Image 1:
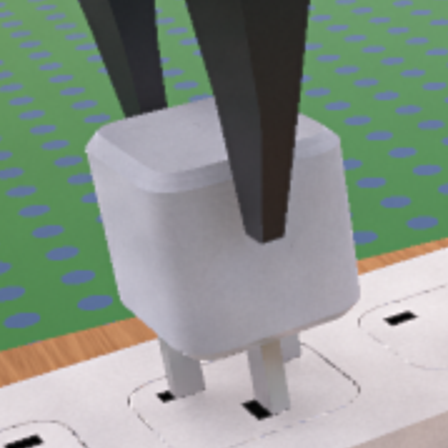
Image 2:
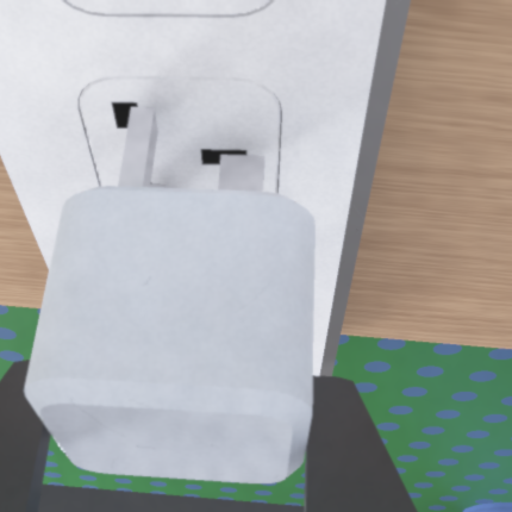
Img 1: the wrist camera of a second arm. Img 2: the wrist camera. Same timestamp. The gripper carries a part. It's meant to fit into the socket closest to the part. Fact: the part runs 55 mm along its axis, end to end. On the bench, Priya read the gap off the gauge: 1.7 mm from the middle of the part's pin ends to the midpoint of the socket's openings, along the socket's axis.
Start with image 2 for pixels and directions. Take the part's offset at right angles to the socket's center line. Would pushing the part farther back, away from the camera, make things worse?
No
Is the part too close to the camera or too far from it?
Too close
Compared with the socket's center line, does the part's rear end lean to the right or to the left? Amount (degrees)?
left, 1°
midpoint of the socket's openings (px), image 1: [243, 394]
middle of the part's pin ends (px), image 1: [257, 391]
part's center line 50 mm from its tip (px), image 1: [214, 157]
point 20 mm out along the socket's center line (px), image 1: [229, 306]
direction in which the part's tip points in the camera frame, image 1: [0.07, 0.86, 0.50]
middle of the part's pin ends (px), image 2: [202, 158]
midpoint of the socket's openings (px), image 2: [184, 156]
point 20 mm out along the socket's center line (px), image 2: [175, 245]
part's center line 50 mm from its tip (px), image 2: [175, 414]
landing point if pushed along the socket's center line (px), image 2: [203, 151]
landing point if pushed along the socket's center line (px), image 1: [258, 399]
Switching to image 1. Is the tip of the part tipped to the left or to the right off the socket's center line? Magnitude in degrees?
right, 1°
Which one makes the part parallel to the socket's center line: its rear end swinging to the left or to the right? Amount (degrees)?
right, 1°
